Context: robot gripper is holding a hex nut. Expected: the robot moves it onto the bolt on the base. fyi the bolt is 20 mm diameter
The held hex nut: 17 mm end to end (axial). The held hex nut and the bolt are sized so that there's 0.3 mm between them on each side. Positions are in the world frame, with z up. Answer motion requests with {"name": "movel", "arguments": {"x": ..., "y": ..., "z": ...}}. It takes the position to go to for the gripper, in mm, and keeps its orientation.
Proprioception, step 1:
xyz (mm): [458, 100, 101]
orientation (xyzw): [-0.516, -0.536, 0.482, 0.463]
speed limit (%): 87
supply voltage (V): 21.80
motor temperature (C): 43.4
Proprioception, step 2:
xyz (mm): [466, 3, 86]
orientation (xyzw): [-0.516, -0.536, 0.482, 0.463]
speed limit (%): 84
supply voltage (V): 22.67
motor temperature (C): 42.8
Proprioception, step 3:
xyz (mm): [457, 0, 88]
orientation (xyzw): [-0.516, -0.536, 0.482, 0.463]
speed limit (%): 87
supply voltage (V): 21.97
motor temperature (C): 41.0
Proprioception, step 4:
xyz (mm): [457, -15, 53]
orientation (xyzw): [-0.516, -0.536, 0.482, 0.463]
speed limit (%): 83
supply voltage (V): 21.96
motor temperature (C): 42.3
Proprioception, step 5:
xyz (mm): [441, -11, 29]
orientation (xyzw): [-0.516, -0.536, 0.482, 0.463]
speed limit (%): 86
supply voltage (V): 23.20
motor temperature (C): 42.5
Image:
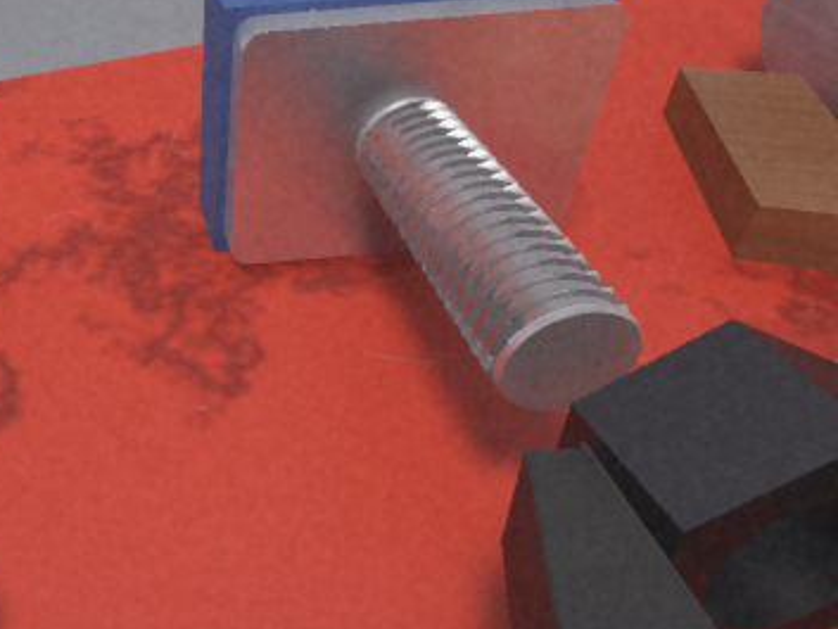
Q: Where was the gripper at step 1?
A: [458, 100, 101]
